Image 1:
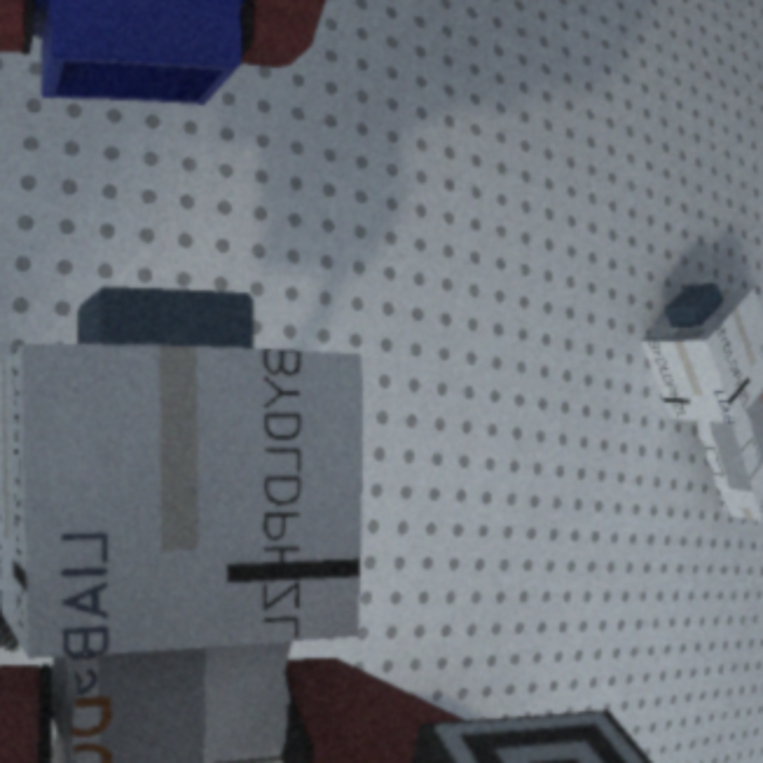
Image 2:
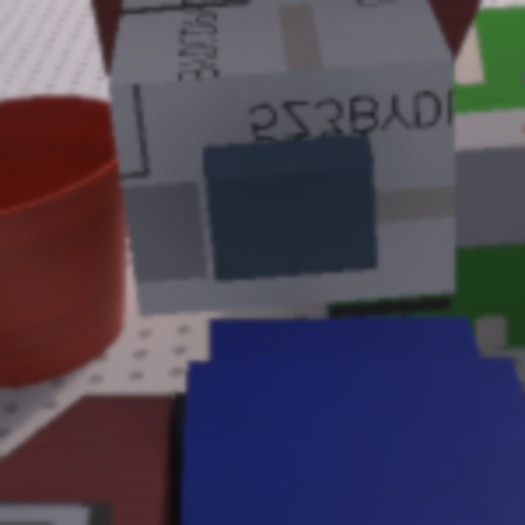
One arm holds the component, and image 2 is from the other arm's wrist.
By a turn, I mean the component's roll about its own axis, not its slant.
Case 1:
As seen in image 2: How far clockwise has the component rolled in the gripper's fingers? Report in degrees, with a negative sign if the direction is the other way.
-10

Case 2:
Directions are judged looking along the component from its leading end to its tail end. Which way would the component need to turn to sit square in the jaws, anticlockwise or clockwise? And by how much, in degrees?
10° clockwise
